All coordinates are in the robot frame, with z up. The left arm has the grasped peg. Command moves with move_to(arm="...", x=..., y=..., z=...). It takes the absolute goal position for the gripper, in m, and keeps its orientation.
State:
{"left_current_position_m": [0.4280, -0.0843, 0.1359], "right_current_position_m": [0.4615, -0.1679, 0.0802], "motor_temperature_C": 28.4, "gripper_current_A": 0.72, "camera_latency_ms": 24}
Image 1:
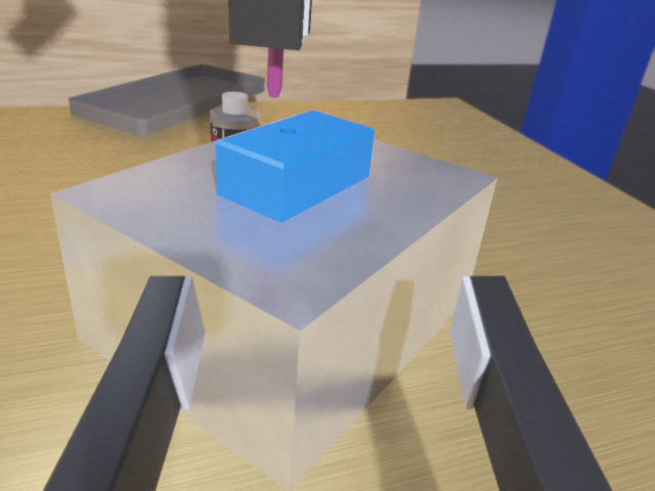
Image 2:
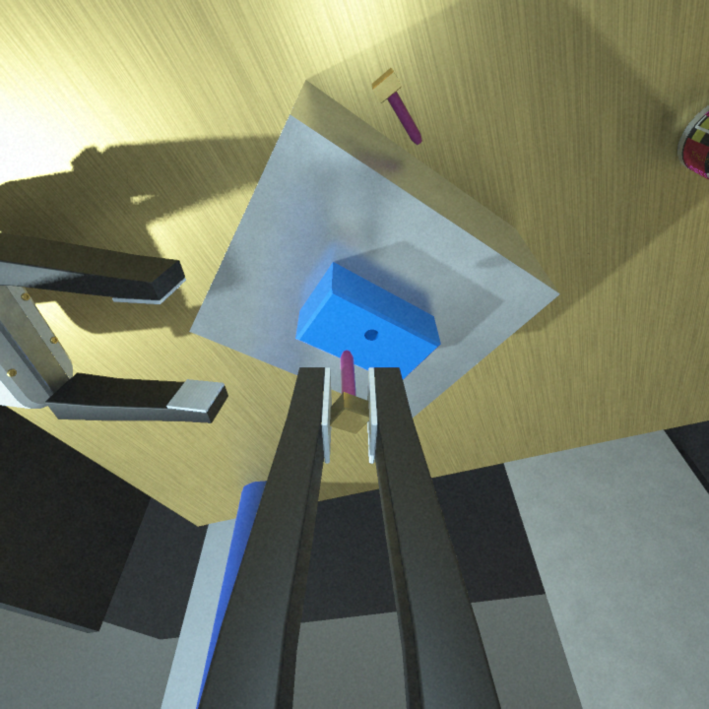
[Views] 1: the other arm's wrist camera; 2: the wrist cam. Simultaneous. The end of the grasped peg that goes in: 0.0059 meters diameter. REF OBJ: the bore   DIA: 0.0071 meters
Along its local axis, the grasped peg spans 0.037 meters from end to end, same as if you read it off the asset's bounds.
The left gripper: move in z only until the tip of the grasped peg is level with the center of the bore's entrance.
move_to(arm="left", x=0.4280, y=-0.0843, z=0.1185)
